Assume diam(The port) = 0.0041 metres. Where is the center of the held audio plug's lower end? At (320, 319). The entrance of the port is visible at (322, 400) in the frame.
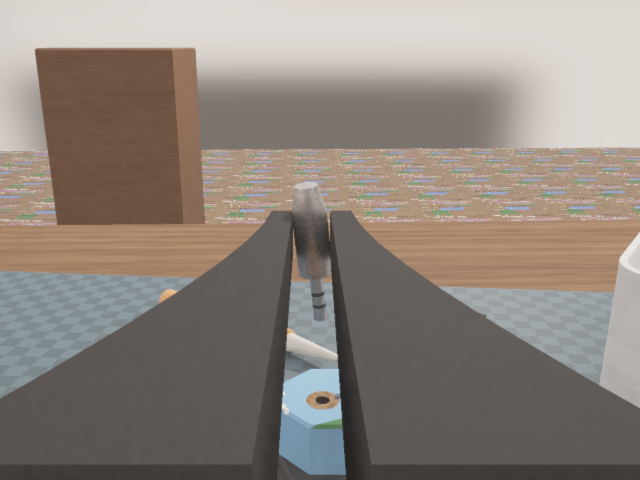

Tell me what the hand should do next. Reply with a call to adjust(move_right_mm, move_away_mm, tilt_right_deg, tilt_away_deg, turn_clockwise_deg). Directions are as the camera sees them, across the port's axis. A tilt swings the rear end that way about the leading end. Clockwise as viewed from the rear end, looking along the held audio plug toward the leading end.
adjust(0.6, 0.0, 6, 4, 0)
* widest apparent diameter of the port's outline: 14 px
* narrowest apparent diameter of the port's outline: 8 px
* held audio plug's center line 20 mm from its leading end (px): (313, 251)
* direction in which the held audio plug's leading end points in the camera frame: [0.10, 0.93, 0.37]
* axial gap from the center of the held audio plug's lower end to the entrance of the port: 24.7 mm
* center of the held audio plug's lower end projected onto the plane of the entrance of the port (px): (320, 400)
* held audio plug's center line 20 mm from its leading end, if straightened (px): (321, 248)
